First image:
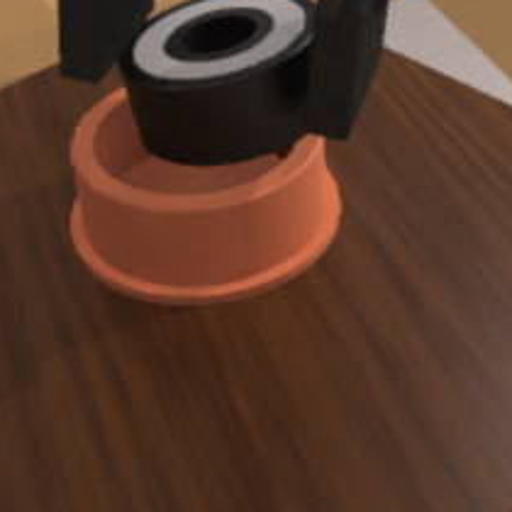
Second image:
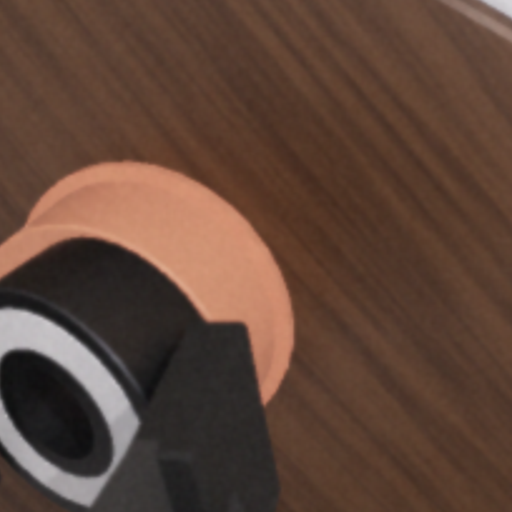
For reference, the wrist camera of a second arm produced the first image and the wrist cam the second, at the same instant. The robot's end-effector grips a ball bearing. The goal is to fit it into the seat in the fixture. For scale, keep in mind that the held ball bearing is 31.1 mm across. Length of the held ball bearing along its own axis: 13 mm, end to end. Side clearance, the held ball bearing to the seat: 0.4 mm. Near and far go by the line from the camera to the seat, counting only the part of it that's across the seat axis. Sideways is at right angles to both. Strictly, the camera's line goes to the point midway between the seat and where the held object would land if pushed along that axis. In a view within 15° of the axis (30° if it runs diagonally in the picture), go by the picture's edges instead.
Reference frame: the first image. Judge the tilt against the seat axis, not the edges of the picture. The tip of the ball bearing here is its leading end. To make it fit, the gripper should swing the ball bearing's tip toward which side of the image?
Left
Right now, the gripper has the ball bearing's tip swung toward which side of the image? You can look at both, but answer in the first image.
Right
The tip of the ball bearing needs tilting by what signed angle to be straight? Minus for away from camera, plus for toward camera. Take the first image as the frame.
-4°
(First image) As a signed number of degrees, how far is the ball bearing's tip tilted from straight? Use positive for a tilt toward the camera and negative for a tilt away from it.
+4°
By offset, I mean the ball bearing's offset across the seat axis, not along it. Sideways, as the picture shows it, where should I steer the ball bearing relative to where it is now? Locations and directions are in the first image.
Further left
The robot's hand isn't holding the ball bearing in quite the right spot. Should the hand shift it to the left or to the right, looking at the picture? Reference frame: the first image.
It should shift it to the left.
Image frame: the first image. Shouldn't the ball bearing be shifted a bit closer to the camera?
Yes
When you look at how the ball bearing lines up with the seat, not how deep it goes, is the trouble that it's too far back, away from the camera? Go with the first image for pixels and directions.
Yes
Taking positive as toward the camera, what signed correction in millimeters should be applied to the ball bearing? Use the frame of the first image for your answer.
+1 mm
